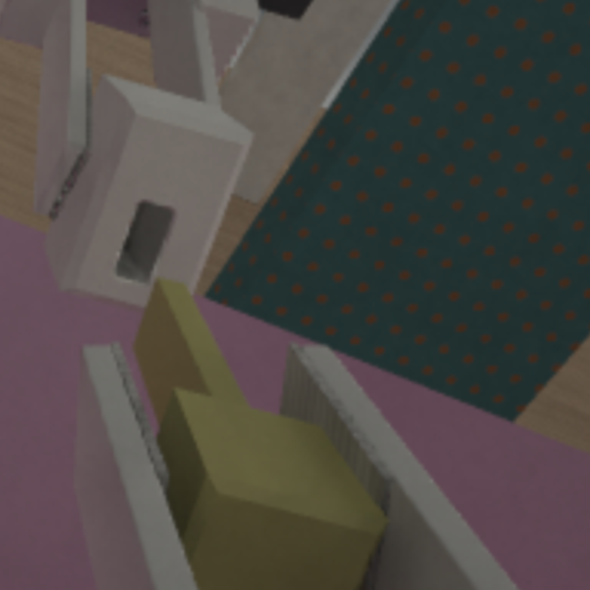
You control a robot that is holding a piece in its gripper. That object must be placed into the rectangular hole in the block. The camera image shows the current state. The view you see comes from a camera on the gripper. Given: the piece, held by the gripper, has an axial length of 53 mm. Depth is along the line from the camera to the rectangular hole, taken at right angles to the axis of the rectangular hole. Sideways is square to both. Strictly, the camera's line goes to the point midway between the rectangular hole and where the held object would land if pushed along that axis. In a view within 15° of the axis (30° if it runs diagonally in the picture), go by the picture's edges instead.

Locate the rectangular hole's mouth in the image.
[144, 243]

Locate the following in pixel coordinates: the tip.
[158, 316]

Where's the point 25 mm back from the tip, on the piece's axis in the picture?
[198, 411]

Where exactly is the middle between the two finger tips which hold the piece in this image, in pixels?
[196, 414]

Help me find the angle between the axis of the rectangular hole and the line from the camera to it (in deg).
25

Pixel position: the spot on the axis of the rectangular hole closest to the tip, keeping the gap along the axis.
[174, 291]

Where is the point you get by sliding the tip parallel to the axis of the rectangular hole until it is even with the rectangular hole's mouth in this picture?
[130, 266]

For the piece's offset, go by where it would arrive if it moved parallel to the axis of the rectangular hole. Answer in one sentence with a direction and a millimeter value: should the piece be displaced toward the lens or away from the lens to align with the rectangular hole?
It should be displaced 2.3 mm toward the lens.

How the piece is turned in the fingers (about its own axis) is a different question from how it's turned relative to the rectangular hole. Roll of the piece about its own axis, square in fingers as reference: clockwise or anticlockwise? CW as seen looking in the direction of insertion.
Clockwise

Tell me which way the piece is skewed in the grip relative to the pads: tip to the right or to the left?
Right
